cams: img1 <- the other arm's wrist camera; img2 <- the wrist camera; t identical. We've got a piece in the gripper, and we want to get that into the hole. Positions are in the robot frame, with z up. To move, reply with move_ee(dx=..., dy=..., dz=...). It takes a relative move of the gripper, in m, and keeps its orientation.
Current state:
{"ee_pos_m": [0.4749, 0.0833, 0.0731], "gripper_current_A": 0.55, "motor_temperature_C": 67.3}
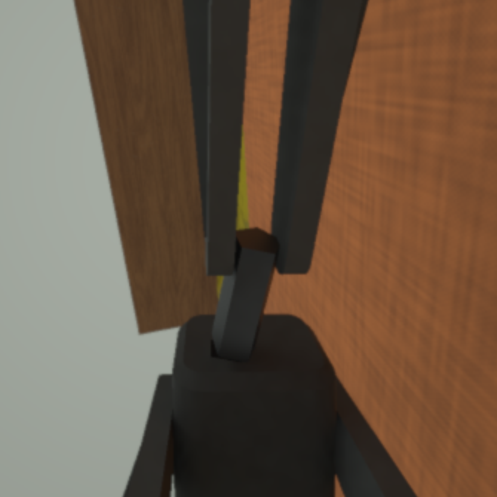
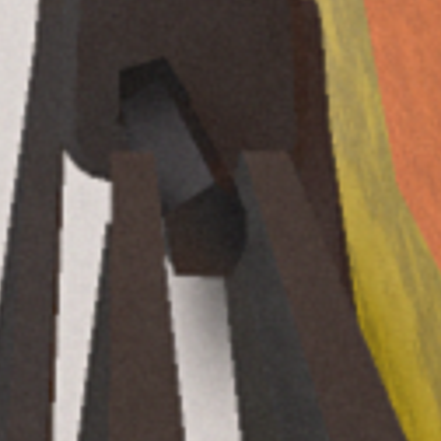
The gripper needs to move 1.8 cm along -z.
move_ee(dx=0.0000, dy=0.0000, dz=-0.0180)
